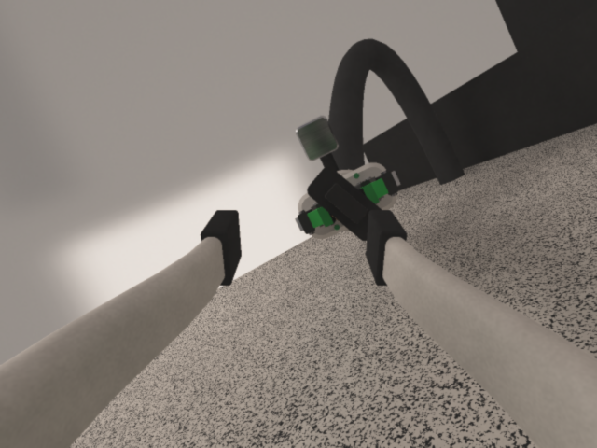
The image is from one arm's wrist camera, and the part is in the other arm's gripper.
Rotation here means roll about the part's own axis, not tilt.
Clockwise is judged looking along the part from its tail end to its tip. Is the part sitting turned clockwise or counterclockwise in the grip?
Clockwise

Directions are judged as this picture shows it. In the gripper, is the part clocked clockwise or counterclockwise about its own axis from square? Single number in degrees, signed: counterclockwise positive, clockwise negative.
24

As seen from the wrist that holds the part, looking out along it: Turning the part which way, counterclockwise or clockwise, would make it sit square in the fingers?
Counterclockwise
